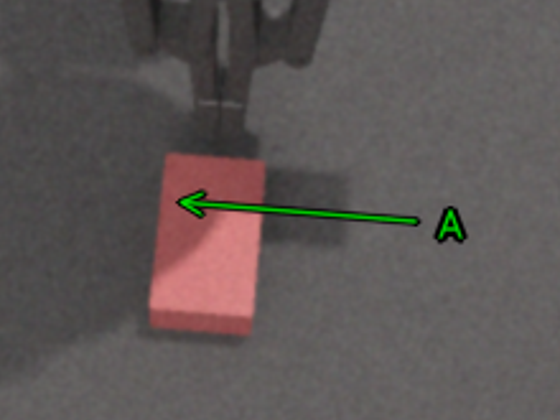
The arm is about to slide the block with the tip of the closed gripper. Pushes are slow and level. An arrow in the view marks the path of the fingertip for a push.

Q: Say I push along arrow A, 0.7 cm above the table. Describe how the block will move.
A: It slides, and turns counterclockwise by about 50° (seen from above).
